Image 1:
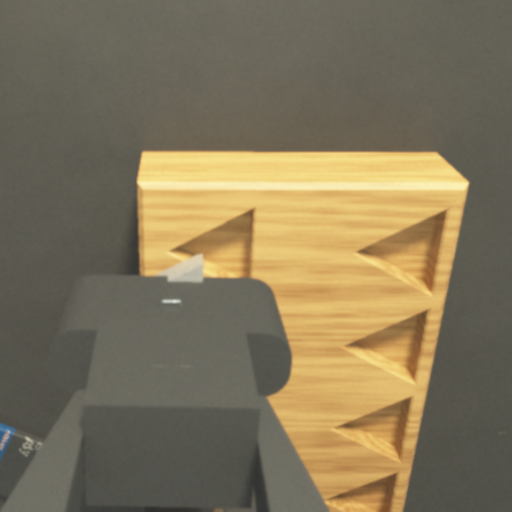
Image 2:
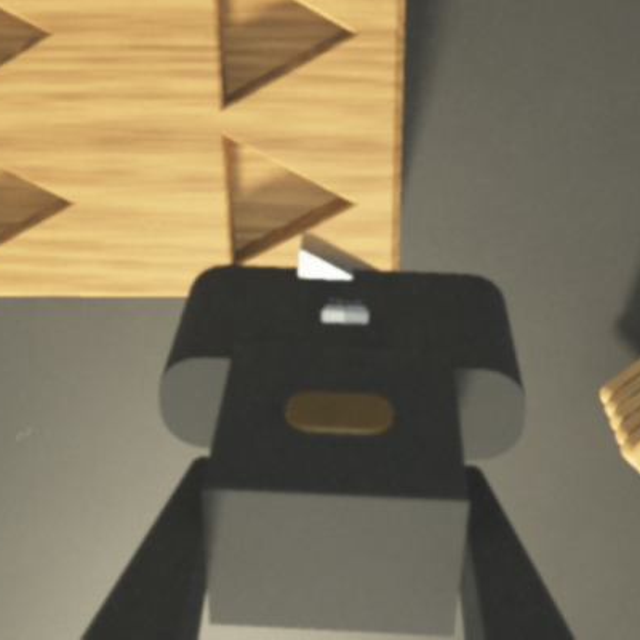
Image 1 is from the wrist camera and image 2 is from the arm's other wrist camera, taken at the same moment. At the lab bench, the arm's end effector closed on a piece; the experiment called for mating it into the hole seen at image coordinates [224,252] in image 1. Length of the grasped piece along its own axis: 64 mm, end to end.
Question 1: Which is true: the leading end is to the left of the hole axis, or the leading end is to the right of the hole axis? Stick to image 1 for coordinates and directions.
Left

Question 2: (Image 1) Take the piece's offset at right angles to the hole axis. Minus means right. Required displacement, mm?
-17.1 mm

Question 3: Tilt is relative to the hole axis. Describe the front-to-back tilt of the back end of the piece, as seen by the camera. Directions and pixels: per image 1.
Leaning toward the camera

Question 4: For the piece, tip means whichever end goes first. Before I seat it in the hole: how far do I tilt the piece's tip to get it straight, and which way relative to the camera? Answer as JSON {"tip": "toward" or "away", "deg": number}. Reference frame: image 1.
{"tip": "toward", "deg": 3}

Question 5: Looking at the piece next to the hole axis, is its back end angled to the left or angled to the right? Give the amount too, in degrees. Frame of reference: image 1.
1° right

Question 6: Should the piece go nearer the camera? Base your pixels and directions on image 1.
No

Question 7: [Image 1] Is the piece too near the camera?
Yes

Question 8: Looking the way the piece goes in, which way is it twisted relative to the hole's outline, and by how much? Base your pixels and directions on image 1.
Clockwise, 2°

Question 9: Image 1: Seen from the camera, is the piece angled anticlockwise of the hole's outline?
No
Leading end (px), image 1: (170, 291)
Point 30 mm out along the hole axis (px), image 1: (230, 303)
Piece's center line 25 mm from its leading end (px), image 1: (170, 341)
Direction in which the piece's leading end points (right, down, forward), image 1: [0.00, -0.36, 0.93]
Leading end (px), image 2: (347, 287)
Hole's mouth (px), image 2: (270, 203)
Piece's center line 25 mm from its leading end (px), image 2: (343, 371)
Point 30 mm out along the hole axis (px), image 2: (256, 273)
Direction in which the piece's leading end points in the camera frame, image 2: [0.04, -0.44, 0.90]
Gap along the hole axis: 29.0 mm
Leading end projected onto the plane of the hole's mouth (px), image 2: (348, 217)
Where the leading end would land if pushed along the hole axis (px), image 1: (172, 243)
